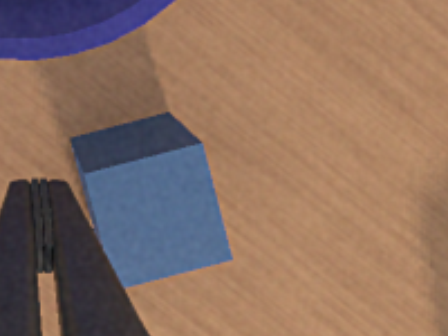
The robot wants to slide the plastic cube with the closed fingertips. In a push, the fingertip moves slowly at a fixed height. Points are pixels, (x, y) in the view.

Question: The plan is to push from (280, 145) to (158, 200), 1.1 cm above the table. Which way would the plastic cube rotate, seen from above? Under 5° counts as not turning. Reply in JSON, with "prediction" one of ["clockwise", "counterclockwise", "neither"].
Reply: {"prediction": "clockwise"}
